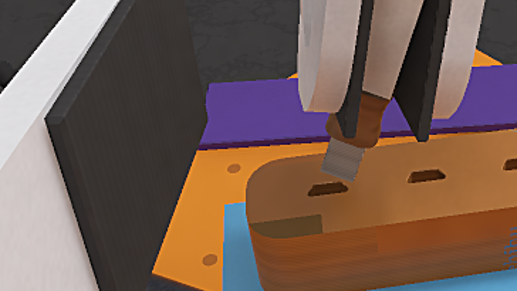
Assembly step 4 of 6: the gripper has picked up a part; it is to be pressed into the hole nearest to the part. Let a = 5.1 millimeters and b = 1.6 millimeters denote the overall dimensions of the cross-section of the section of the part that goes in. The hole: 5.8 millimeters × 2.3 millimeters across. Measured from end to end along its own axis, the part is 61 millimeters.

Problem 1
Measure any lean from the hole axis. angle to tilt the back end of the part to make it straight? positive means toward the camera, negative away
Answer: -6°

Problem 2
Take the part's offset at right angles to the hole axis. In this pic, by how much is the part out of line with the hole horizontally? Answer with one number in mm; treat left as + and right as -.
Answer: -2 mm

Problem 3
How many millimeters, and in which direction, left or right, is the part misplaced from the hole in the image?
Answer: 2 mm, right

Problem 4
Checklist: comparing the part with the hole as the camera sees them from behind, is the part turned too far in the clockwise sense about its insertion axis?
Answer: Yes

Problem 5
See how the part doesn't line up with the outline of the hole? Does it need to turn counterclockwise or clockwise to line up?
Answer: counterclockwise

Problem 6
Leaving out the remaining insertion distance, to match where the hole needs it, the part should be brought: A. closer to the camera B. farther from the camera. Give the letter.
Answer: A

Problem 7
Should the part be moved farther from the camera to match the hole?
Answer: No

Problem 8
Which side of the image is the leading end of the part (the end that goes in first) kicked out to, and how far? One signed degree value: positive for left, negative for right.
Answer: 17°

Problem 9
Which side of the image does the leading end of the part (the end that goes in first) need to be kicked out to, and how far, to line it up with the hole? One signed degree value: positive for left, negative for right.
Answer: -17°

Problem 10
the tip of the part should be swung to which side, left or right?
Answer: right
